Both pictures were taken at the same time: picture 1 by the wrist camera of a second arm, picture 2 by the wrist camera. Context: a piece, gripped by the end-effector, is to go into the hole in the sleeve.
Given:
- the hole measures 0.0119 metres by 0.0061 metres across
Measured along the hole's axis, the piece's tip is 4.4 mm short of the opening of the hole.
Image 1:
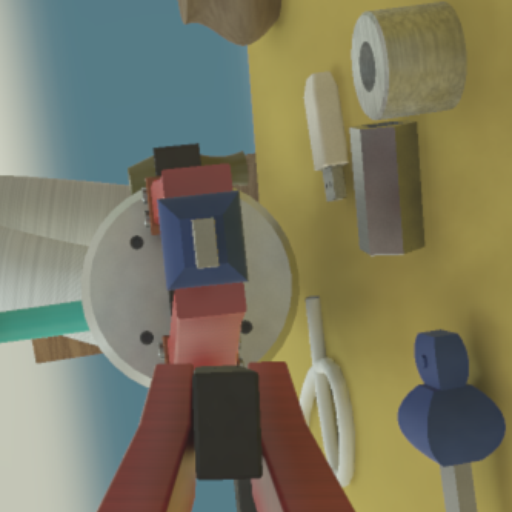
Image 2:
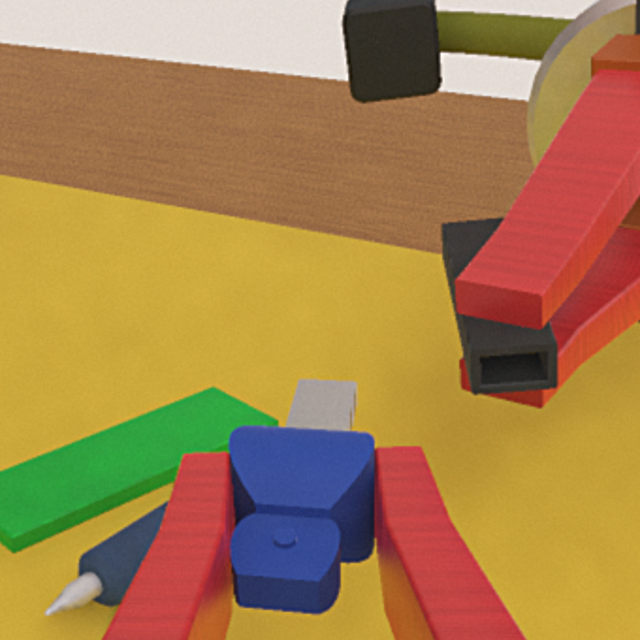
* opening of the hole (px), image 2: (514, 369)
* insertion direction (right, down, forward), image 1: [-0.02, -0.07, -1.00]
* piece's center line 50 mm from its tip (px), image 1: (201, 239)
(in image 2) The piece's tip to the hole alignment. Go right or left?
right
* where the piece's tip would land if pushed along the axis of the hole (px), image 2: (327, 377)
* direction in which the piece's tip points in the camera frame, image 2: [0.20, -0.51, 0.84]
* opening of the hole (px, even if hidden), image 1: (219, 403)
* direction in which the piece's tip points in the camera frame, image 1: [0.00, 0.07, -1.00]
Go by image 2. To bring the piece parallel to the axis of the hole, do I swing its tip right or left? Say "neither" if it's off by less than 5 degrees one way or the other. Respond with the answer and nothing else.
left
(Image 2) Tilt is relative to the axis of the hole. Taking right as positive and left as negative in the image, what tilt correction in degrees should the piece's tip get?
-8°
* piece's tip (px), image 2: (328, 390)
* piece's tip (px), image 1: (205, 243)
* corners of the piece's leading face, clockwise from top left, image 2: (300, 378), (355, 381), (355, 402), (301, 399)
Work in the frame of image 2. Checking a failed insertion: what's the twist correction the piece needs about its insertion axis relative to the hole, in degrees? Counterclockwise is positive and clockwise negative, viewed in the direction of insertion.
4°
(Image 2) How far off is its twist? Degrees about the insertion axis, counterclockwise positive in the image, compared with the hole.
-4
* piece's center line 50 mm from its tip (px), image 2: (283, 575)
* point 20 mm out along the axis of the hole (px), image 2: (532, 432)
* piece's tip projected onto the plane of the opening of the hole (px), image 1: (205, 240)
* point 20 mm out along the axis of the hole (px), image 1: (217, 398)
